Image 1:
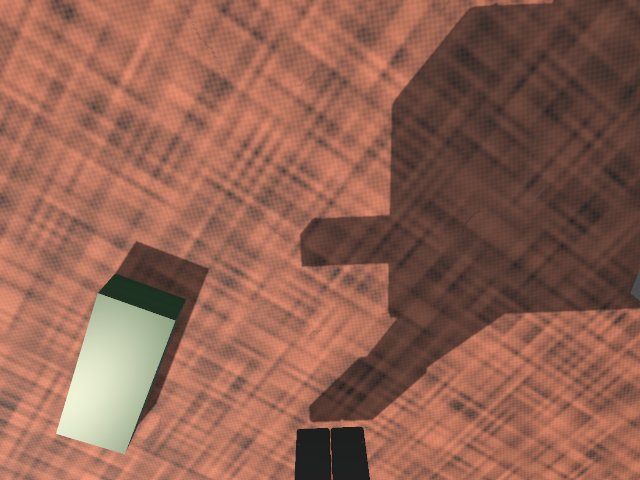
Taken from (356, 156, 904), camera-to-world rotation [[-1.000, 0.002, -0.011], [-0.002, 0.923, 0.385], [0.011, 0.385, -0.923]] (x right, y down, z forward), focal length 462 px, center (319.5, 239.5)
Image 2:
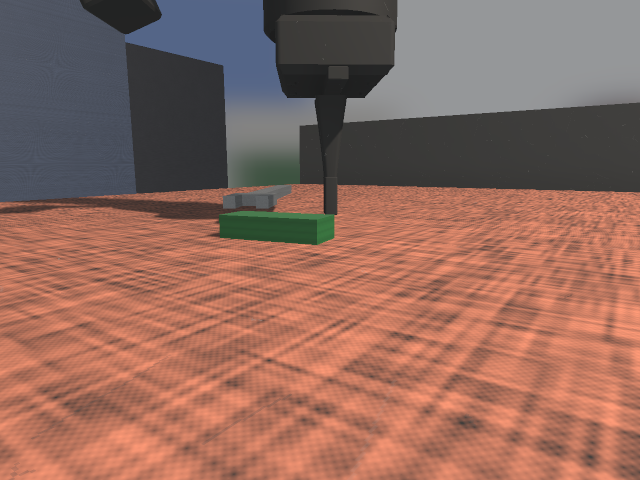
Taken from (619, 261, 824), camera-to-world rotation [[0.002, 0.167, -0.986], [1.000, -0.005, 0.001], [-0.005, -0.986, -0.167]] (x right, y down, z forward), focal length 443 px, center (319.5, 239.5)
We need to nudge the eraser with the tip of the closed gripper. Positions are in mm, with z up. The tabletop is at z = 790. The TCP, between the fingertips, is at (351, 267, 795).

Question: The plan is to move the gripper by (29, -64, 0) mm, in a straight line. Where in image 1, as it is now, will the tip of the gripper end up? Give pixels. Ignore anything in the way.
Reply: (220, 247)

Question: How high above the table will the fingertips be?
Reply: 5 mm

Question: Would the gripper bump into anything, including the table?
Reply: No.
